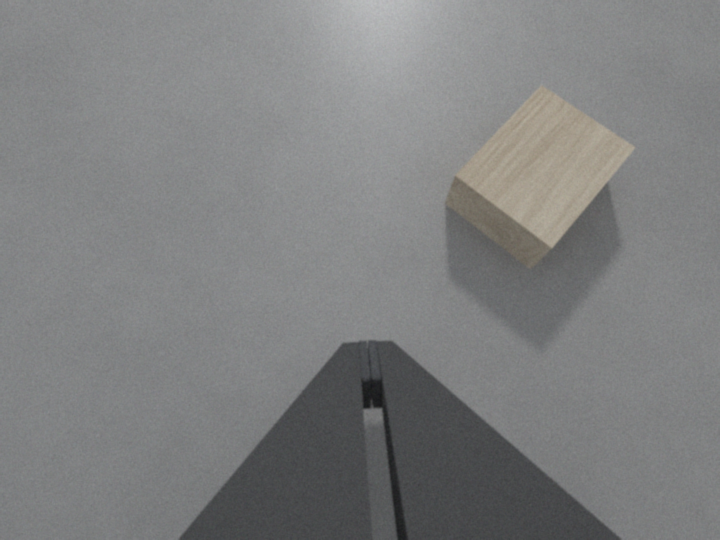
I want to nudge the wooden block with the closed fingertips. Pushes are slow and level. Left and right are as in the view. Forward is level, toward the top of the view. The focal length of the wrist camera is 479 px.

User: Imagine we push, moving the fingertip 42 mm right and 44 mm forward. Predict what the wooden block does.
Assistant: It slides along with almost no turn.

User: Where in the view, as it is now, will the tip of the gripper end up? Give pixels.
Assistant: (506, 209)
